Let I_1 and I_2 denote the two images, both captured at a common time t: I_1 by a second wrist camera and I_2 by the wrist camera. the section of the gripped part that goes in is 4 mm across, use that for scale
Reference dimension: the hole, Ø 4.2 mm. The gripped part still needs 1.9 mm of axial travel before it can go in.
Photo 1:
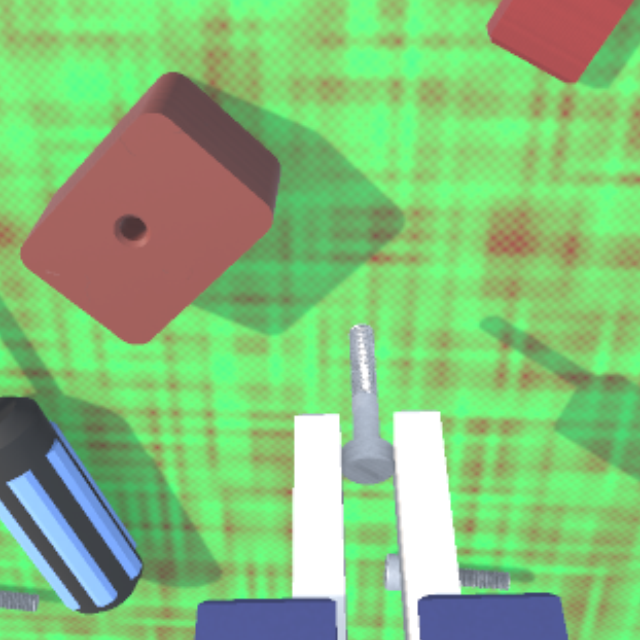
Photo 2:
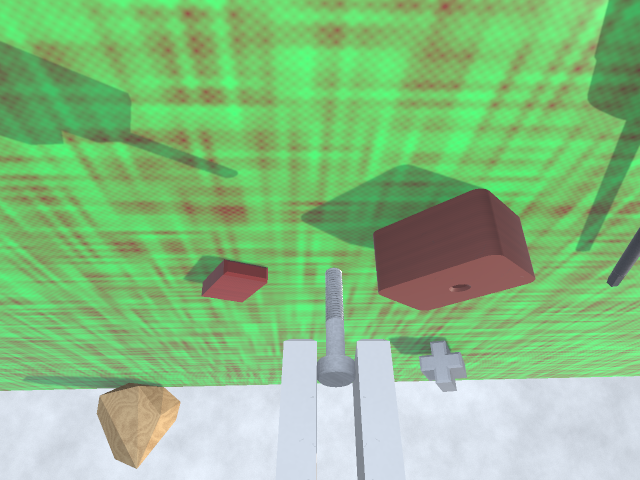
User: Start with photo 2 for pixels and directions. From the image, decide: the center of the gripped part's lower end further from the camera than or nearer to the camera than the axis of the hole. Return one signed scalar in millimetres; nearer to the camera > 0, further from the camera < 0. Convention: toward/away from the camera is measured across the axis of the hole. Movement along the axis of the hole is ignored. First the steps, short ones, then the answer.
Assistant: Photo 2: tip at (333, 272), hole at (459, 288)
Photo 1: tip at (361, 331), hole at (132, 231)
Let g be the gap along the axis, d the offset away from photo 2's camera, and s the offset to the right in photo 2
s ≈ -30.4 mm
In photo 2 it looks -7.5 mm out along the axis: 0.94 g + 0.33 d + 0.04 s = -7.5
In photo 1 it looks 0.0 mm out along the axis: 0.5 g - 0.66 d + 0.56 s = 0.0
Solving: g = 1.9 mm, d = -24.4 mm
=> 24.4
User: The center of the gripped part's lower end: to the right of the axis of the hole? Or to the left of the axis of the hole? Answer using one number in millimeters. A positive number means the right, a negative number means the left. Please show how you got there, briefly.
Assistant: Tip at (333, 272), hole at (459, 288)
Gap along the axis ≈ 1.9 mm
Pushed straight in, it lands at (333, 264)
Its miss has a component of 122.4 px to the left
Scale that way ≈ 4.02 px/mm
Offset = 122.4 / 4.02 = 30.4 mm
=> -30.4
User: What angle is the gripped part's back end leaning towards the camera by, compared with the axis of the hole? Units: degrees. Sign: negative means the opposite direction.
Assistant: 15
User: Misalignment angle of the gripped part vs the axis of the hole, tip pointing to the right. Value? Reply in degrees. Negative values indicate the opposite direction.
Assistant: -1
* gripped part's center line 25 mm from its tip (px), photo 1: (368, 464)
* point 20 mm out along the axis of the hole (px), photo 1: (102, 299)
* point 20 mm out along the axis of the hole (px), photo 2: (473, 363)
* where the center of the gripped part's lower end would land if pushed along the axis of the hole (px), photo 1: (361, 324)
